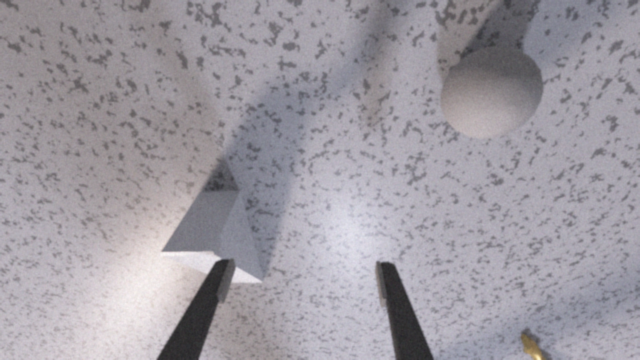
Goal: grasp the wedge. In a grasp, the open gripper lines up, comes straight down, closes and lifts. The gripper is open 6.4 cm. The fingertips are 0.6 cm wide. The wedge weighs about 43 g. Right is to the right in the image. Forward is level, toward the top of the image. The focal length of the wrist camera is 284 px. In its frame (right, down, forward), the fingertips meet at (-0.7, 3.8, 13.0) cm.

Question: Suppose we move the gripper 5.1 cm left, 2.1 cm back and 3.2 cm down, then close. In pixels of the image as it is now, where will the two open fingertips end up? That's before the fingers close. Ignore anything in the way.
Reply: (171, 241) and (277, 243)

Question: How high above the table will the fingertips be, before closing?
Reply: 1.3 cm

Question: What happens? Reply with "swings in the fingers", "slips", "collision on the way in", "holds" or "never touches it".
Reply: holds

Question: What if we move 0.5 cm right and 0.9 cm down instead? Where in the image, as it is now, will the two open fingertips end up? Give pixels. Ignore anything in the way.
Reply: (250, 248) and (382, 250)

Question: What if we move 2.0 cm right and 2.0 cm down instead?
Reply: (284, 232) and (408, 234)

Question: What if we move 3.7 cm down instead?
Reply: (253, 211) and (366, 212)

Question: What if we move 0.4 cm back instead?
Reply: (236, 269) and (374, 271)
